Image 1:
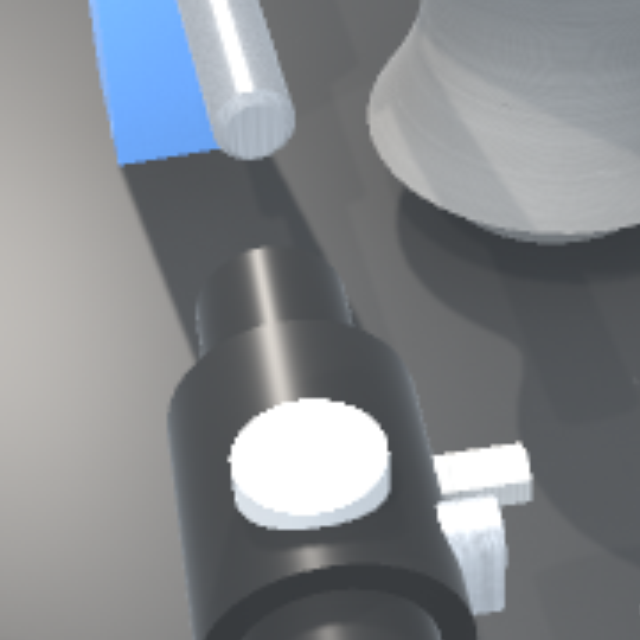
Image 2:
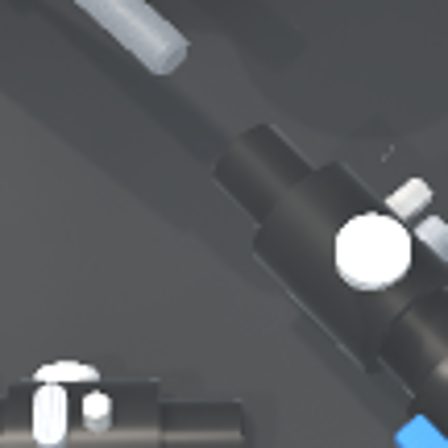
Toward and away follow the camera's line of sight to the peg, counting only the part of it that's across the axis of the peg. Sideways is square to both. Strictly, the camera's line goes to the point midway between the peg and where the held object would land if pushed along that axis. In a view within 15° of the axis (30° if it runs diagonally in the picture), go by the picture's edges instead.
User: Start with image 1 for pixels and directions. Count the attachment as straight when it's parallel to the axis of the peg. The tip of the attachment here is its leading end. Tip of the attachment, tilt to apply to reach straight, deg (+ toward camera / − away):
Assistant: 3°
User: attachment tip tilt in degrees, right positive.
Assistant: 3
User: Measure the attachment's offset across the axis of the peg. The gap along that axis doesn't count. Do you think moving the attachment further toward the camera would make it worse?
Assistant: No
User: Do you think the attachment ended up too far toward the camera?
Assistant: No
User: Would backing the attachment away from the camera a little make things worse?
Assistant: Yes
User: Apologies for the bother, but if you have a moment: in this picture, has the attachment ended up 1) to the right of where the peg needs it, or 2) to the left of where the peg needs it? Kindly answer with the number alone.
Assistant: 2
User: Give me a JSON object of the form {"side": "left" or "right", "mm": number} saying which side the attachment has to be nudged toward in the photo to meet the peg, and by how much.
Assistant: {"side": "right", "mm": 3.3}
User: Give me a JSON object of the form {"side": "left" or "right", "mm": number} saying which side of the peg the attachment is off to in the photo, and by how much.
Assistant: {"side": "left", "mm": 3.3}
